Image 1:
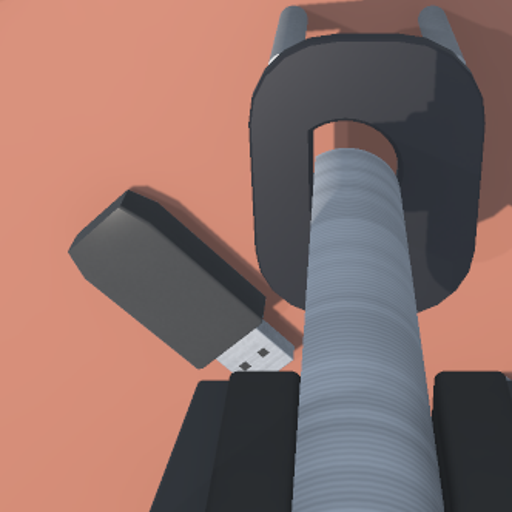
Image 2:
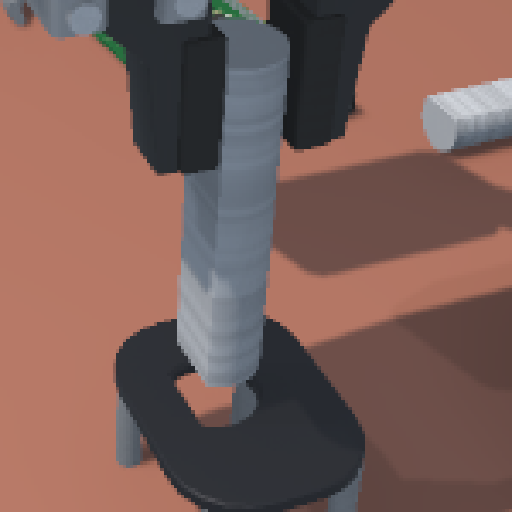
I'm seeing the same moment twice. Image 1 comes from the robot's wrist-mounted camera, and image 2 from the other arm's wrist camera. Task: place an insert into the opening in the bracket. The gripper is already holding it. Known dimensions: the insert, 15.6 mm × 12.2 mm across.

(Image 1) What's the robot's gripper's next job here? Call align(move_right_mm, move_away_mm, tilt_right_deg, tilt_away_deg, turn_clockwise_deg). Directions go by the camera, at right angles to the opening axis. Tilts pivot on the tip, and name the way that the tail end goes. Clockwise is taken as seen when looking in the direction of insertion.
align(-0.2, 0.1, 0, 0, 0)
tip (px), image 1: (346, 196)
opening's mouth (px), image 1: (345, 171)
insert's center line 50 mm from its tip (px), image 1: (349, 468)
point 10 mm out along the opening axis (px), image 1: (345, 203)
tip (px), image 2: (214, 356)
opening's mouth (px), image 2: (211, 391)
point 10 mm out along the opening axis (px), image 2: (214, 348)
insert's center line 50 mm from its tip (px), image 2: (232, 110)
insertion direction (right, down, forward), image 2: [-0.03, 0.80, 0.61]
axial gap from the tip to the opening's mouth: 8 mm
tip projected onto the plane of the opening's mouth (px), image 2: (212, 390)
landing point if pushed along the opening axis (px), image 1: (346, 171)
